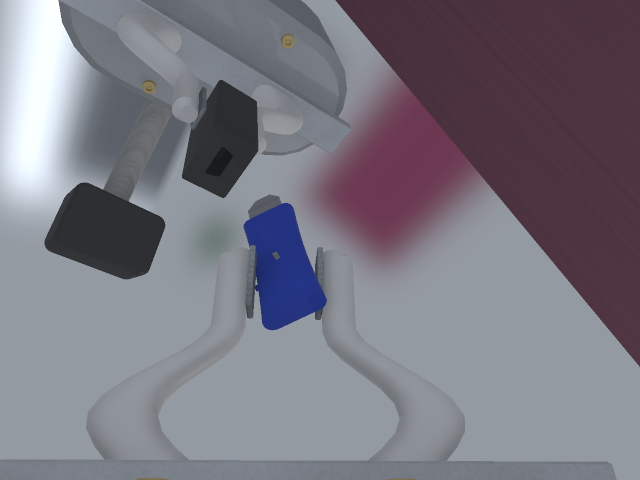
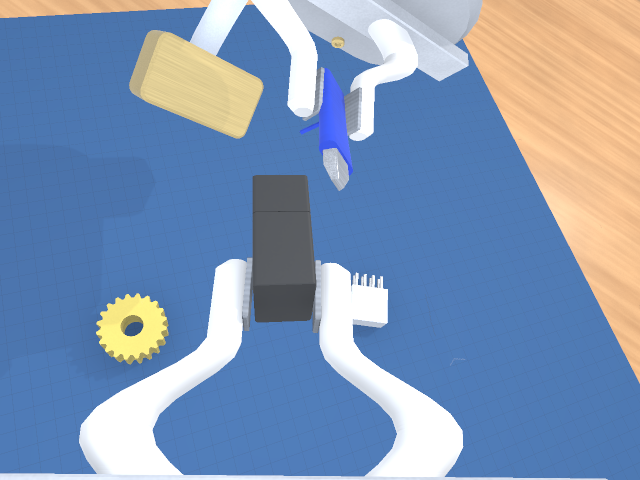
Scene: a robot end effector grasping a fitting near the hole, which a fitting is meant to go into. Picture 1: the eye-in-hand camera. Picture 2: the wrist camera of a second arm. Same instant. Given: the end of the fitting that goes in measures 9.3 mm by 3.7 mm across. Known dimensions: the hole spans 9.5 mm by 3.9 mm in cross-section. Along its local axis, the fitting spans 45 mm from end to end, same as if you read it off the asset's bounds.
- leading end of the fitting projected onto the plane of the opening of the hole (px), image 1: (263, 194)
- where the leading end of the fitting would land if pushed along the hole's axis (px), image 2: (339, 193)

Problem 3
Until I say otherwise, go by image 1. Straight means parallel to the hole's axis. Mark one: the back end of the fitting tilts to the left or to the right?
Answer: right

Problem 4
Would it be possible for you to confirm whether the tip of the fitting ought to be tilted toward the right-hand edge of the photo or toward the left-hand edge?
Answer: It ought to be tilted toward the right-hand edge.

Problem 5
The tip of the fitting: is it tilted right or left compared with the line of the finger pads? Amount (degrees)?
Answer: 11 degrees left
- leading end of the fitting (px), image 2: (338, 184)

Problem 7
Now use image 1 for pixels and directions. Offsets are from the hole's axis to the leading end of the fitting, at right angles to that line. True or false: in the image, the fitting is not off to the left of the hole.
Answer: True

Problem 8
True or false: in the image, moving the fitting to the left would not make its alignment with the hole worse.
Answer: True

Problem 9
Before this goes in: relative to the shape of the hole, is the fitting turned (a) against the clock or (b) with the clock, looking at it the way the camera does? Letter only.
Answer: b

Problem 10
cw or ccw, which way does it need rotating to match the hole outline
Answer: ccw

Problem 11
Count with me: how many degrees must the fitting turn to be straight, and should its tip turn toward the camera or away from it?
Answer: 5 degrees, toward the camera.

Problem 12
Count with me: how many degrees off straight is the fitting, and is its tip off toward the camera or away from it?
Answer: 5 degrees, away from the camera.
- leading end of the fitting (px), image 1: (263, 200)
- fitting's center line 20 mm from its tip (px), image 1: (275, 241)
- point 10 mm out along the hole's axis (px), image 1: (217, 184)

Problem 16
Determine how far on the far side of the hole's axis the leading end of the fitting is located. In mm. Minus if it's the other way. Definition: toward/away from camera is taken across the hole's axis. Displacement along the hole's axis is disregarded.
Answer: +9
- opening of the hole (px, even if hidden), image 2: (279, 199)
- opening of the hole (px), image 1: (219, 163)
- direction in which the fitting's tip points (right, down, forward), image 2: [0.03, 0.76, -0.65]
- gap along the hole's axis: 3 mm
